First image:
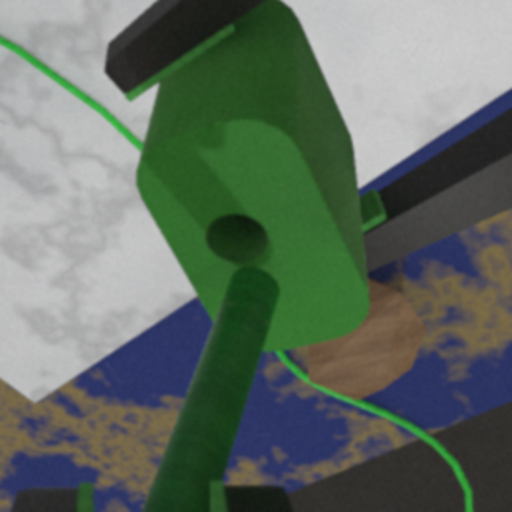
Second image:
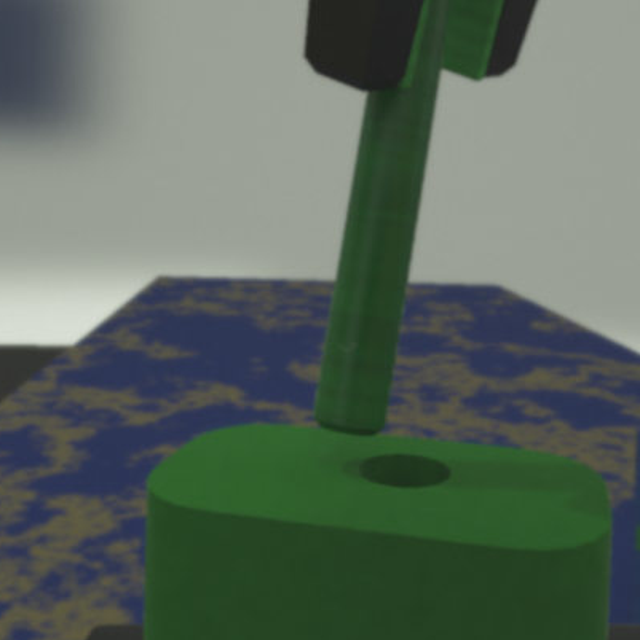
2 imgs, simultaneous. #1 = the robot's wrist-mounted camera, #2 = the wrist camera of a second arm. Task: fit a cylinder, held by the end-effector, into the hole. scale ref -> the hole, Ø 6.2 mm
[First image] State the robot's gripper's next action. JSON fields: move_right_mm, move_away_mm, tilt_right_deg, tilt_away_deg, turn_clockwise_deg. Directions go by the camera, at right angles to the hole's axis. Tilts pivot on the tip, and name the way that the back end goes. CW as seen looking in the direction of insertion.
{"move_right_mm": -2.2, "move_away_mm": -3.1, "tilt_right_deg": 11, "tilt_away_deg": 1, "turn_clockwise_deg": 0}
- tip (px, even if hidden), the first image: [256, 283]
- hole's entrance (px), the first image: [236, 238]
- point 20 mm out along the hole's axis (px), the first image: [222, 413]
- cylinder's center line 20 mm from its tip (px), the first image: [195, 459]
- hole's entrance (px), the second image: [404, 470]
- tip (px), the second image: [347, 429]
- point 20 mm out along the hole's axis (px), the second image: [414, 165]
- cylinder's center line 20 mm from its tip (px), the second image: [395, 134]
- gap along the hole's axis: 2 mm
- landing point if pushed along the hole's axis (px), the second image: [346, 467]
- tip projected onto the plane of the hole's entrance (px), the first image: [257, 265]

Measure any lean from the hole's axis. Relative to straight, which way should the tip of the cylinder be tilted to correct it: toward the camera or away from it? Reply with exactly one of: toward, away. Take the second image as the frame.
away

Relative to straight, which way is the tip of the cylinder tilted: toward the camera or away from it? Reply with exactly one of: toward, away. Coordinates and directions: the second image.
toward
